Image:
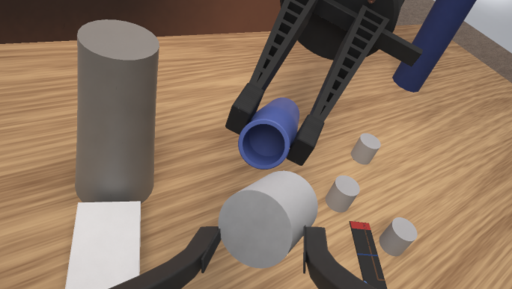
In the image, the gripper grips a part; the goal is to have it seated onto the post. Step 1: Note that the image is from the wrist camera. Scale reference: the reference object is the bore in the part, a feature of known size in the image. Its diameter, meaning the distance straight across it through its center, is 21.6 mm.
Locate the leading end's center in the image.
(285, 203)

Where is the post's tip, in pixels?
(263, 144)

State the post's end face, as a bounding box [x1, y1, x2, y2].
[238, 120, 288, 168]

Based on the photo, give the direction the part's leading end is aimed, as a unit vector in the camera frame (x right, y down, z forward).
[0.32, -0.15, 0.94]

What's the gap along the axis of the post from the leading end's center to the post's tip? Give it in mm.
Unclear when looking along the axis: roughly 3 to 19 mm. A side view would settle it.

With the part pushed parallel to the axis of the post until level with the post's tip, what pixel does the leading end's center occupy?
(287, 195)

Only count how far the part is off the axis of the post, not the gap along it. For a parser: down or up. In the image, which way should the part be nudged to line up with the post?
up

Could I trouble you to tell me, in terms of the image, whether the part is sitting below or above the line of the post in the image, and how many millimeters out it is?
Below, 21.2 mm

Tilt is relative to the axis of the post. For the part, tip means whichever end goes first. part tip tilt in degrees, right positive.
19

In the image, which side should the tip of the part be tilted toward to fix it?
Left

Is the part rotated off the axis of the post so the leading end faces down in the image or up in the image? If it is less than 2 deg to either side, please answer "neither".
neither

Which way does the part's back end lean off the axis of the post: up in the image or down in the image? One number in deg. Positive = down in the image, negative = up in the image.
0

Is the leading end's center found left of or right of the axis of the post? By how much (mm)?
9.1 mm right
